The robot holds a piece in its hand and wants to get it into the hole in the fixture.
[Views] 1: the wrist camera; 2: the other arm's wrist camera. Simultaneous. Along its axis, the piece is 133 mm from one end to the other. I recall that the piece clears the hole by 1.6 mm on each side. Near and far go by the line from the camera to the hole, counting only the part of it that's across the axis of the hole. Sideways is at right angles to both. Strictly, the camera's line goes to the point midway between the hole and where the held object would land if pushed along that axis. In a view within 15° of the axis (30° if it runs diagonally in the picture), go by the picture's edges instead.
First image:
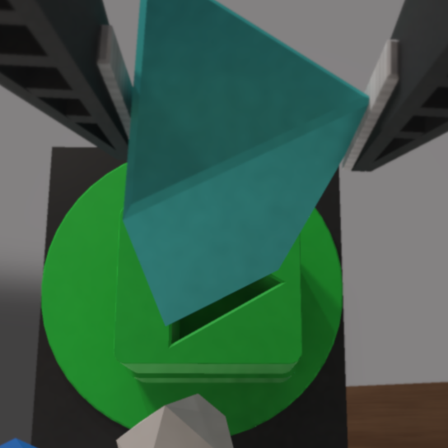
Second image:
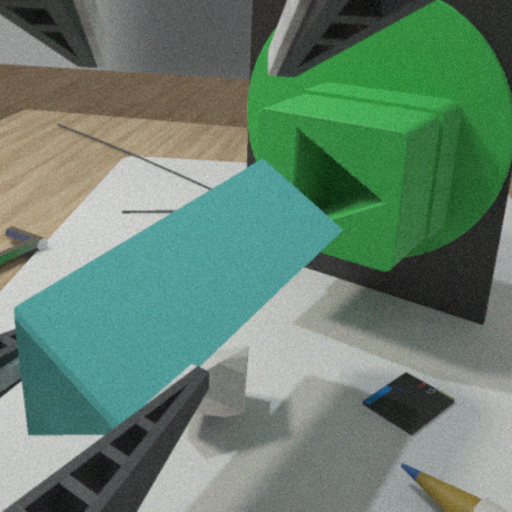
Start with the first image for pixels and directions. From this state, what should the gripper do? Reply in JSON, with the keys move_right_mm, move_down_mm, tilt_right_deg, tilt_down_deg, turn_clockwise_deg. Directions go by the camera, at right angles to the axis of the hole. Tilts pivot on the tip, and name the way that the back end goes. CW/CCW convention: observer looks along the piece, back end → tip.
{"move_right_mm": -0.1, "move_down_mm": -1.7, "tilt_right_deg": -3, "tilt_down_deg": -2, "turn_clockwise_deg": -2}
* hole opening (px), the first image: (209, 281)
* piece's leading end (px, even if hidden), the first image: (206, 266)
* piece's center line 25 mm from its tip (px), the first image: (207, 249)
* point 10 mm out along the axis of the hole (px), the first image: (208, 275)
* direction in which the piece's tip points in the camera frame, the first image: [-0.08, 0.18, 0.98]
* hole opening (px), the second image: (322, 187)
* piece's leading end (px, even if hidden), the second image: (287, 212)
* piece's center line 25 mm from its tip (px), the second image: (258, 235)
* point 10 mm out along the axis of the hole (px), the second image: (312, 194)
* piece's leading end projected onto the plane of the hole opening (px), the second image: (322, 191)
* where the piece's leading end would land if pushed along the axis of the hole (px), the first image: (209, 286)
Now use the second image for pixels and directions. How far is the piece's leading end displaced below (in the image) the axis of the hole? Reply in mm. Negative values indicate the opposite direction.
1.4
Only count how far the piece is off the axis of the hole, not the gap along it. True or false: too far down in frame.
True
